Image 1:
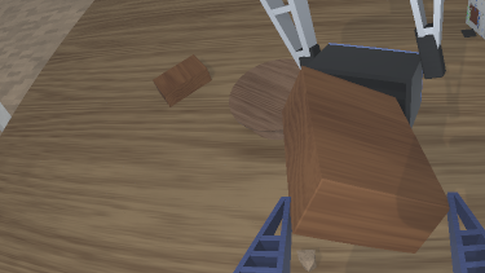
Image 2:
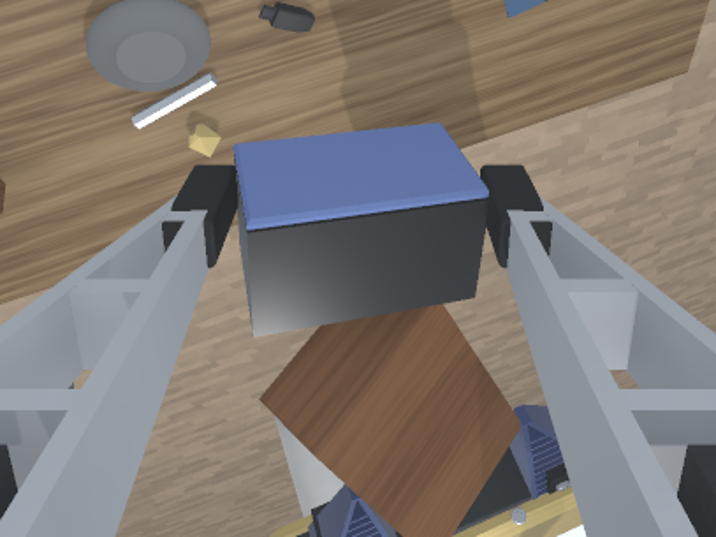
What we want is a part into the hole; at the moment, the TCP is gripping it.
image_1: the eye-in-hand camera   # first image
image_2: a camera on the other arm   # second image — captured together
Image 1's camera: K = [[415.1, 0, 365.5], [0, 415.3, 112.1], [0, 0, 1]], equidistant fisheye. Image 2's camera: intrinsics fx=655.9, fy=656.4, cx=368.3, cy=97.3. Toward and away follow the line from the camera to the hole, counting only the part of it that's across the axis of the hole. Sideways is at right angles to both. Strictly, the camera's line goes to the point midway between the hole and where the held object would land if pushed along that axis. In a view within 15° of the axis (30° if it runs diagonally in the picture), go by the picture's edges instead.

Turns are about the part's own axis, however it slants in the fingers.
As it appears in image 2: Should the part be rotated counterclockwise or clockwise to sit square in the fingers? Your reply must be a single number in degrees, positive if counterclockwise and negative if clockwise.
-28
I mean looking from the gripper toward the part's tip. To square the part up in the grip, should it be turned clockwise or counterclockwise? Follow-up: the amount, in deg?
Counterclockwise, 28°
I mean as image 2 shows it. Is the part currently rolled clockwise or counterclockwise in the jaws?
Counterclockwise
